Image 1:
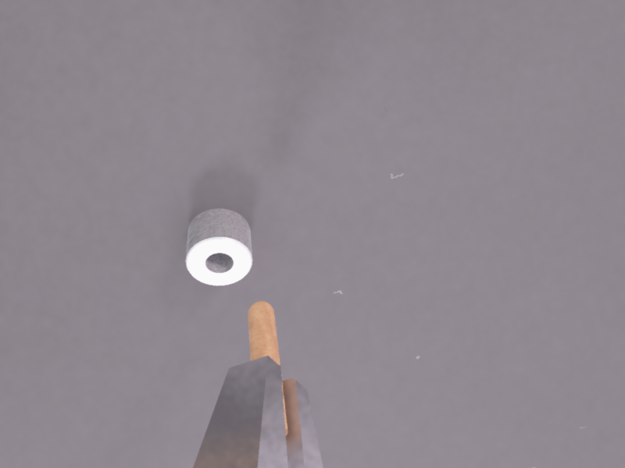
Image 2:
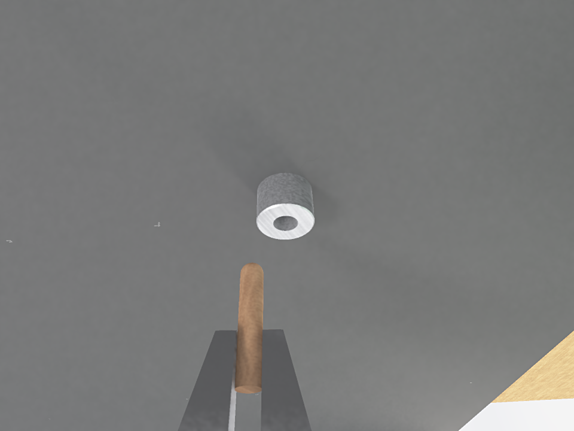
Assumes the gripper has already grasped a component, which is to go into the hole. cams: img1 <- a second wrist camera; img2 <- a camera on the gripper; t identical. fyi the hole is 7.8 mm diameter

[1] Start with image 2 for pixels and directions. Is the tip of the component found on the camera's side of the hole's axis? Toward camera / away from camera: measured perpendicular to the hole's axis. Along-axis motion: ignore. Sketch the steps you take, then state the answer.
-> Image 2: tip at [252, 264], hole at [285, 223]
Image 1: tip at [260, 304], hole at [219, 263]
Let g be the gap along the axis, d the offset away from image 2's camera, and s the offset to the right in image 2
s ≈ -10.3 mm
In image 2 it looks 12.1 mm out along the axis: 0.79 g + 0.61 d + 0.03 s = 12.1
In image 1 it looks 11.2 mm out along the axis: 0.68 g - 0.42 d - 0.6 s = 11.2
Solving: g = 11.1 mm, d = 6.0 mm
So: no

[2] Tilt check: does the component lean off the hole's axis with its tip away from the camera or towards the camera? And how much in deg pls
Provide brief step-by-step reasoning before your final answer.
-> Tip at [252, 264]
30 mm back along its center line: [249, 364]
If it were straight, that would be at [249, 364]
The difference has a component of 0.0 px towards the camera
At about 1.31 px/mm, that's 0.0 / 1.31 = 0.0 mm
Its rear end leans asin(0.0 / 30) = 0° that way
So: 0 deg

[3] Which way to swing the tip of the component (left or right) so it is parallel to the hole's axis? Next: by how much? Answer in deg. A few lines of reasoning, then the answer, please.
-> Tip at [252, 264]
30 mm back along its center line: [249, 364]
If it were straight, that would be at [249, 364]
The difference has a component of 0.0 px right
At about 3.89 px/mm, that's 0.0 / 3.89 = 0.0 mm
Its rear end leans asin(0.0 / 30) = 0° that way
So: 0 deg
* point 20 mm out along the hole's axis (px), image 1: [219, 319]
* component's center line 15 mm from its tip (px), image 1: [264, 350]
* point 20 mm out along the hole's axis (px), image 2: [287, 280]
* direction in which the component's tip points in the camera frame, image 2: [-0.03, -0.78, 0.62]
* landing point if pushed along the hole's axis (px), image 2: [253, 234]
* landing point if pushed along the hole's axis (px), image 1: [257, 275]

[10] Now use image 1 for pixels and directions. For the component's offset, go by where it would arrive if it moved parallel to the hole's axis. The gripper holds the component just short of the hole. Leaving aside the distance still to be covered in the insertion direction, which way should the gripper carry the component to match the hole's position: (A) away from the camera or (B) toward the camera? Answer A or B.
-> B

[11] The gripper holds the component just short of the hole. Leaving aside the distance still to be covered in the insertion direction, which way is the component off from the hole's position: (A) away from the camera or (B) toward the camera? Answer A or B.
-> A
